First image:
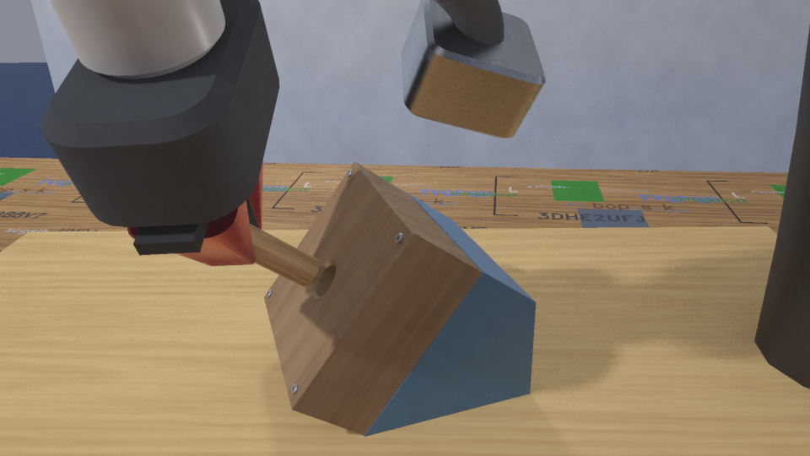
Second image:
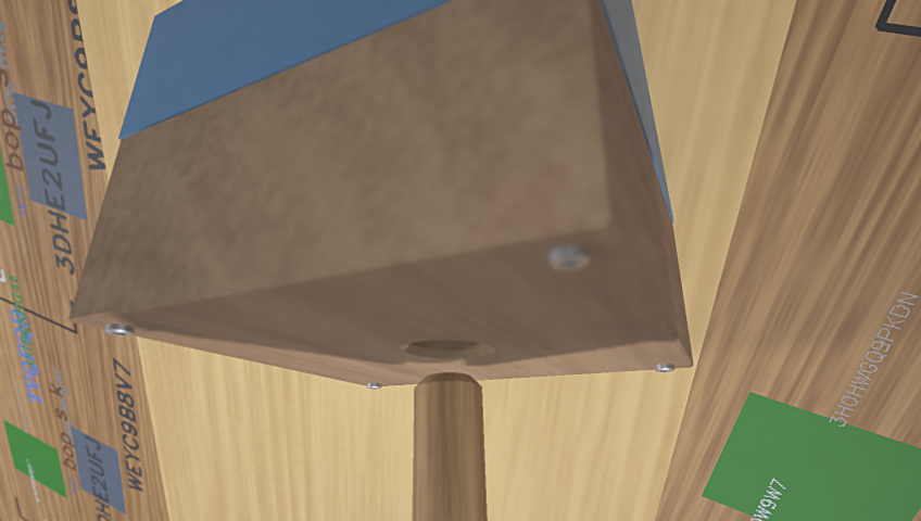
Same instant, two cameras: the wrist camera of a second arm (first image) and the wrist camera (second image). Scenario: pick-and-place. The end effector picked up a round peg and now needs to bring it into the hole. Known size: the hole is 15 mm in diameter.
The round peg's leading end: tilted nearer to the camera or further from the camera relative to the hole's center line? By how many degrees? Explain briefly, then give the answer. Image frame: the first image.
If it were straight, the round peg would be seen about 67° from end-on
It's seen about 63° from end-on
Its rear end leans 67 - 63 = 4° nearer to the camera, so its leading end points further from the camera
Answer: 4 degrees further
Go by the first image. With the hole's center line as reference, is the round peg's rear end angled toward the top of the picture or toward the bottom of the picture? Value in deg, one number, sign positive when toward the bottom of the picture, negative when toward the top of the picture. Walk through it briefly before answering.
Leading end at [313, 274]
20 mm back along its center line: [274, 254]
If it were straight, that would be at [272, 254]
The difference has a component of 0.9 px toward the top of the picture
At about 2.48 px/mm, that's 0.9 / 2.48 = 0.4 mm
Its rear end leans asin(0.4 / 20) = 1° that way, so its leading end points toward the bottom of the picture
Answer: -1
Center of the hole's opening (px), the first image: [323, 279]
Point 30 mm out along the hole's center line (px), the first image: [262, 249]
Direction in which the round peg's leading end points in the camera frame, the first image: [0.72, 0.45, 0.53]
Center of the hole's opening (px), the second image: [448, 350]
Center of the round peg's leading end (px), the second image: [448, 377]
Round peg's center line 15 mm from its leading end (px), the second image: [449, 461]
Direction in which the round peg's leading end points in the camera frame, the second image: [-0.02, -0.91, 0.42]
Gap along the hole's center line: 5.3 mm
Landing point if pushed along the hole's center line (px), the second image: [448, 350]
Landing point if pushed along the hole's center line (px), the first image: [323, 279]
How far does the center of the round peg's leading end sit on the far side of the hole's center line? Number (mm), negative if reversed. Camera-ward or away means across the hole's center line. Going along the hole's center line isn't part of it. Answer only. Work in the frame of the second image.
0.0
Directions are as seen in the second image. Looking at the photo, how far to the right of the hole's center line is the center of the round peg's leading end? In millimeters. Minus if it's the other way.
0.0
